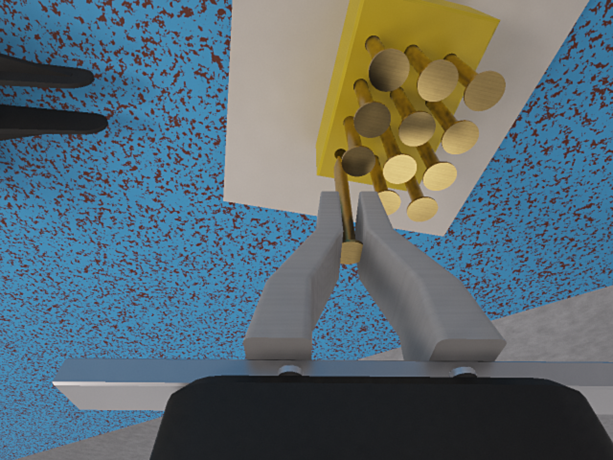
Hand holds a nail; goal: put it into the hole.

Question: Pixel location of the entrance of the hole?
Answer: [340, 154]

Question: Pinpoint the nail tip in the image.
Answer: [338, 156]

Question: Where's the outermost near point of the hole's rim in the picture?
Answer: [339, 148]

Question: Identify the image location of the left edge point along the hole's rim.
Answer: [334, 155]

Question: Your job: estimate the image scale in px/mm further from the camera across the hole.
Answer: 2.0

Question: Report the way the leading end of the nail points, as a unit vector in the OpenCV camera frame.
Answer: [0.00, -0.75, 0.67]

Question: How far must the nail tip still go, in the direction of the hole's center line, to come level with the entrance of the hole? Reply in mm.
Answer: 10.4 mm

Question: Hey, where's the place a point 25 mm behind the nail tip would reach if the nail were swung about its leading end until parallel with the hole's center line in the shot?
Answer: [343, 190]

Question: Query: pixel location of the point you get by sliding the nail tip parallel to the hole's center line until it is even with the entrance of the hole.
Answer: [337, 145]

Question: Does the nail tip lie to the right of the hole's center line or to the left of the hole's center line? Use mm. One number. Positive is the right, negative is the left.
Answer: -0.9

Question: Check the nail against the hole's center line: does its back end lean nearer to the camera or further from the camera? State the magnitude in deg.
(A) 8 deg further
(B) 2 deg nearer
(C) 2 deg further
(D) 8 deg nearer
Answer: A

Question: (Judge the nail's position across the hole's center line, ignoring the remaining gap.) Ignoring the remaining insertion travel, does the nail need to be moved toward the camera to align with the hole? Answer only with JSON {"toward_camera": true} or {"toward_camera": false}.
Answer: {"toward_camera": false}

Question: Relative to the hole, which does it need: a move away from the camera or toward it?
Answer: away
